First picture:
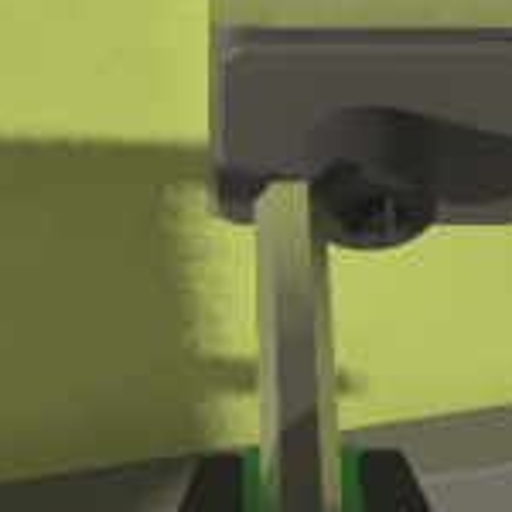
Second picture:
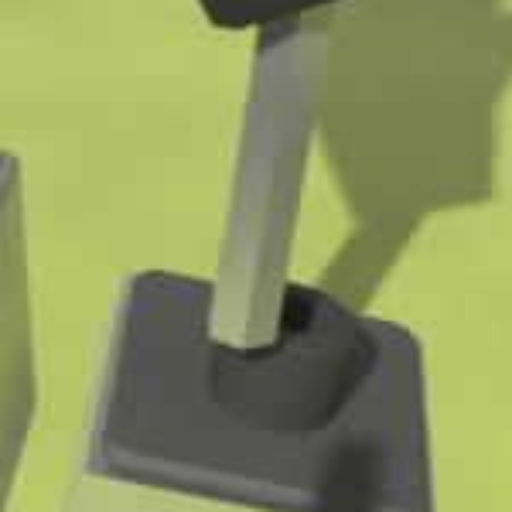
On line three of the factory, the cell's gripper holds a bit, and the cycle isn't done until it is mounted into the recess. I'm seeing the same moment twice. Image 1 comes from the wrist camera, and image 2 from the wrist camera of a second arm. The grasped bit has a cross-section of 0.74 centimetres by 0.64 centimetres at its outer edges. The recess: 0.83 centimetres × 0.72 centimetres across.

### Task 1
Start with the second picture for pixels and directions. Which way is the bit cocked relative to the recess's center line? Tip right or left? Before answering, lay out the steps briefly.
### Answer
Tip at (240, 333)
30 mm back along its center line: (289, 53)
If it were straight, that would be at (315, 58)
The difference has a component of 26.9 px left
At about 10.85 px/mm, that's 26.9 / 10.85 = 2.5 mm
Its back end leans asin(2.5 / 30) = 5° that way, so its tip points right
So: Right

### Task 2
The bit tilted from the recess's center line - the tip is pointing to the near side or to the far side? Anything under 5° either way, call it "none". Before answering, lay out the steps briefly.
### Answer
If it were straight, the bit would be seen about 60° from end-on
It's seen about 60° from end-on
Its back end leans 60 - 60 = 0°
So: none

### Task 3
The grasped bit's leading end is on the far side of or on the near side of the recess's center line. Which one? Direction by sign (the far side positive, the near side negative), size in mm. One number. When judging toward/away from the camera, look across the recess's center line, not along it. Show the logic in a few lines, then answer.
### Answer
The second picture: tip at (240, 333), recess at (294, 313)
The first picture: tip at (289, 199), recess at (371, 217)
Let g be the gap along the axis, d the offset away from the second picture's camera, and s the offset to the right in the second picture
s ≈ -4.7 mm
In the second picture it looks -3.3 mm out along the axis: 0.88 g + 0.48 d + 0.01 s = -3.3
In the first picture it looks -8.4 mm across the axis (right is positive): 0.98 d - 0.22 s = -8.4
Solving: g = 1.6 mm, d = -9.6 mm
So: -9.6
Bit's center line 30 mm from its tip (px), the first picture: (299, 449)
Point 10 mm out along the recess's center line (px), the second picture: (318, 229)
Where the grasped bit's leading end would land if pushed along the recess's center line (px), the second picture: (237, 347)
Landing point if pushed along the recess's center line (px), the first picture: (289, 187)

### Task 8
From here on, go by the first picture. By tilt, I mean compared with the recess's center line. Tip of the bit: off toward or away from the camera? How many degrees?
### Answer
Away, 5°

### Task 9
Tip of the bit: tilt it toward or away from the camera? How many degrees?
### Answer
Toward, 5°
